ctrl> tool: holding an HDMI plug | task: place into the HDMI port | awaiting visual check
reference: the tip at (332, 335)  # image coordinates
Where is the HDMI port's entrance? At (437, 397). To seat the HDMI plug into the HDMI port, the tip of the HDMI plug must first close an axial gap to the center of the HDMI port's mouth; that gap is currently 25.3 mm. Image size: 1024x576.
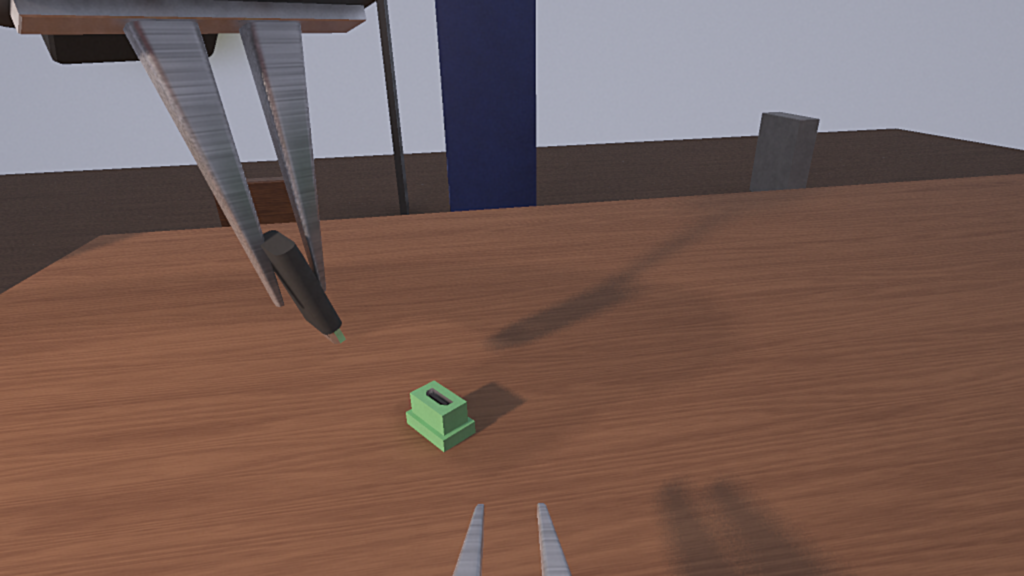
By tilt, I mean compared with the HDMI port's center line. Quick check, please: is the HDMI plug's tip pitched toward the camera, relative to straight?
No
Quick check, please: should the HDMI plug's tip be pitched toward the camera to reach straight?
Yes
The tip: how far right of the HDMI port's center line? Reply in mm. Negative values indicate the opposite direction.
-38
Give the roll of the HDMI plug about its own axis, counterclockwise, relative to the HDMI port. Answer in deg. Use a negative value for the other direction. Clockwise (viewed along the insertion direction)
1
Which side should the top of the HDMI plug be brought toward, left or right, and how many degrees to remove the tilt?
Right, 14°
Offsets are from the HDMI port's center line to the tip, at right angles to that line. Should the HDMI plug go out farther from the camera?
No
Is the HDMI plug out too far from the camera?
Yes
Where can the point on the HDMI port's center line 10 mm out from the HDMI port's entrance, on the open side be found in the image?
(435, 377)
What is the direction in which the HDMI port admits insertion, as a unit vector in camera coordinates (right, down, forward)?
[0.02, 0.91, 0.42]
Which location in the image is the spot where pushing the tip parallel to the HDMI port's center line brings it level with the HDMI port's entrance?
(342, 386)
